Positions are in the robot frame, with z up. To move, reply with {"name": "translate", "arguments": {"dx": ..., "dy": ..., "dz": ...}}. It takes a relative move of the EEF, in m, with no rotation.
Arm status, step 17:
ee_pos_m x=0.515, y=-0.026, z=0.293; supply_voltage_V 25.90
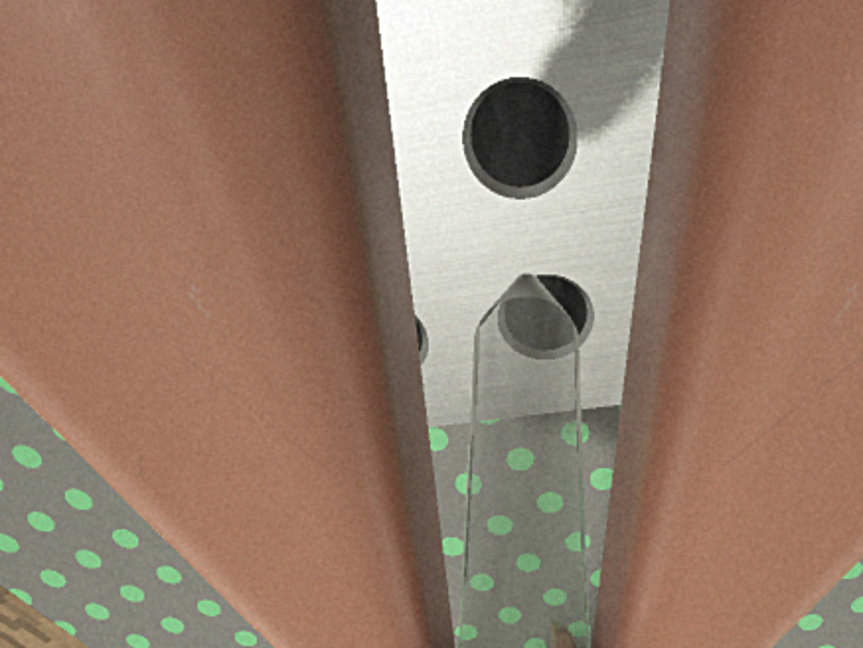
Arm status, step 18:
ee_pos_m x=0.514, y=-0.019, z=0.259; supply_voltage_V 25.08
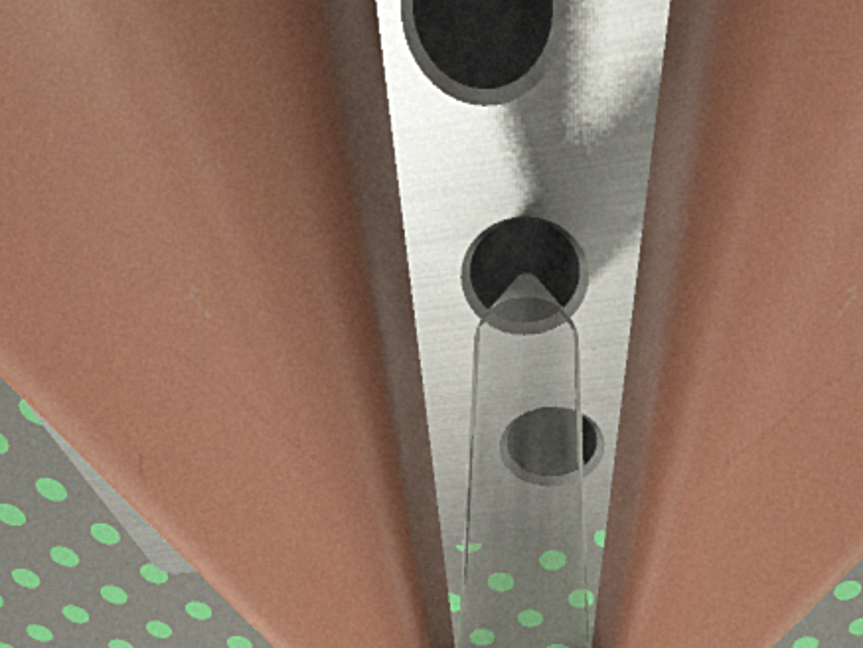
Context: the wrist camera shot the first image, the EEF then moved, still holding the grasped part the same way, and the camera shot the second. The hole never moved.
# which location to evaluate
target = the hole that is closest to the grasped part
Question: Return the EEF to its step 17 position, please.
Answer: {"name": "translate", "arguments": {"dx": 0.001, "dy": -0.007, "dz": 0.034}}

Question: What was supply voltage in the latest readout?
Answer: 25.08 V
